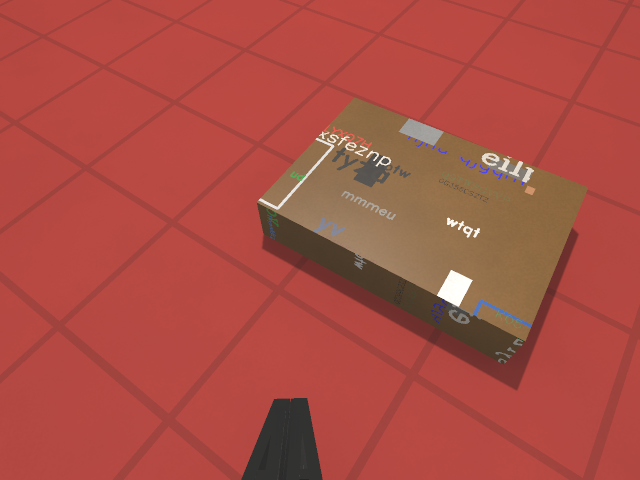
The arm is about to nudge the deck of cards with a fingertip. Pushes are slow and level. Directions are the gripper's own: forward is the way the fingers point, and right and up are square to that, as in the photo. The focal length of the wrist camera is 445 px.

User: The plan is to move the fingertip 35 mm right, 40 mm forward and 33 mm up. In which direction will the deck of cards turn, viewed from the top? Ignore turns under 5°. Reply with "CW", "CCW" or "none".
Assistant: none

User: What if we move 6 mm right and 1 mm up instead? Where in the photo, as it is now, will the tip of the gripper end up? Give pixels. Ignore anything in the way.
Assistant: (313, 405)
